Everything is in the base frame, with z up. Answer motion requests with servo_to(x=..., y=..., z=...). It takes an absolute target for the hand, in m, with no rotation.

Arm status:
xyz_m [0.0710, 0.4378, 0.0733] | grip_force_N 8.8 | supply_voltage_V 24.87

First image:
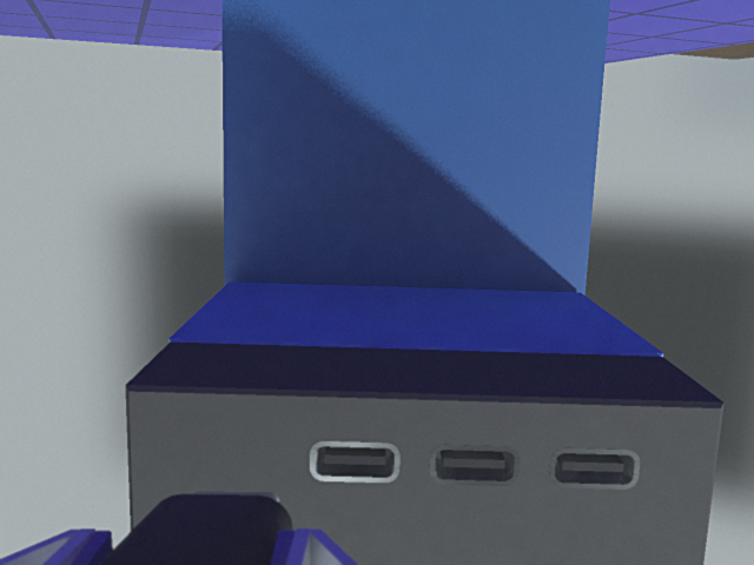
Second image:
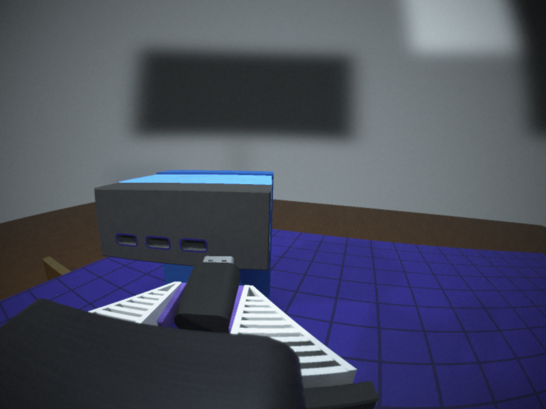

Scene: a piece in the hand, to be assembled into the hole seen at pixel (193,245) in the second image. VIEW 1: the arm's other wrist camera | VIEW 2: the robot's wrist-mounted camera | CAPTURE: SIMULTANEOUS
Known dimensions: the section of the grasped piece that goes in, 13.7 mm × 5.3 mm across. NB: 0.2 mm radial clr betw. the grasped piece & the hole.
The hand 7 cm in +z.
servo_to(x=0.0710, y=0.4378, z=0.1433)
